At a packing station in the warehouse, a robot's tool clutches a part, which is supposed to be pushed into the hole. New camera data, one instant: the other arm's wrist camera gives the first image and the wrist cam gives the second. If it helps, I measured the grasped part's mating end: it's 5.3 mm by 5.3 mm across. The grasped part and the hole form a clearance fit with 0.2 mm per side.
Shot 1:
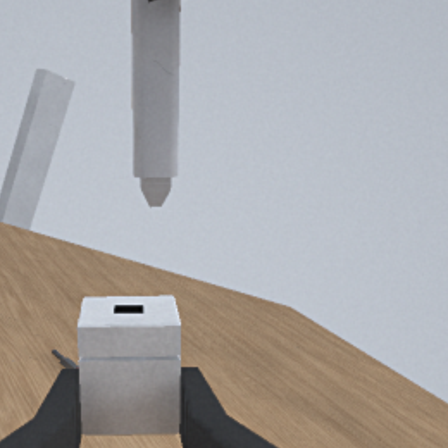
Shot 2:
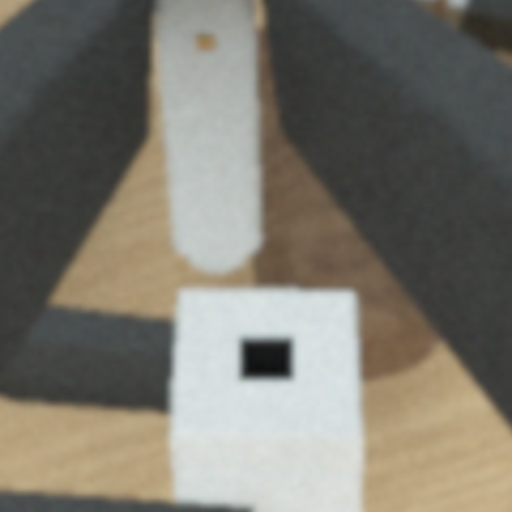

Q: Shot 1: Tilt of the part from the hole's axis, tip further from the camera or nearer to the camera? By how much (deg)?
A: 0°
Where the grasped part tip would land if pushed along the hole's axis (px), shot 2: (226, 397)
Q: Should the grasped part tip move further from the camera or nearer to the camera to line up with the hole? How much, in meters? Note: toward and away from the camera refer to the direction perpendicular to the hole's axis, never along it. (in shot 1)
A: 0.0040 m further
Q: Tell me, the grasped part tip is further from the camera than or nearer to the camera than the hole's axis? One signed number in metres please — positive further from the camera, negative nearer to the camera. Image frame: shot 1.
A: -0.0040
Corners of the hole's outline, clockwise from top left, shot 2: (240, 337), (292, 337), (293, 380), (239, 379)
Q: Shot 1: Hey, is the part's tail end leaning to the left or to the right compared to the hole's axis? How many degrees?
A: 0°
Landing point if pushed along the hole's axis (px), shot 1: (154, 315)
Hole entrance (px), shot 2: (266, 358)
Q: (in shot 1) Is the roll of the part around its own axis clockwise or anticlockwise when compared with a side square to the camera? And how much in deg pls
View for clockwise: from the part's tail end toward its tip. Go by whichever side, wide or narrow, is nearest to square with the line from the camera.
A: Unclear from this view: somewhere between 1° clockwise and 28° anticlockwise. A closer look or another angle would help.
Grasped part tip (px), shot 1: (155, 206)
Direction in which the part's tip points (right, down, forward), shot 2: [0.06, 0.79, 0.61]
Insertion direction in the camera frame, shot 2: [0.06, 0.79, 0.61]
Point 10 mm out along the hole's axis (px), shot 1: (128, 260)
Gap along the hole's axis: 0.0209 m
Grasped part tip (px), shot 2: (219, 263)
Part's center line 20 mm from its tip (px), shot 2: (210, 114)
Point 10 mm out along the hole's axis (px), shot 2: (264, 297)
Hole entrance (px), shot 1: (128, 309)
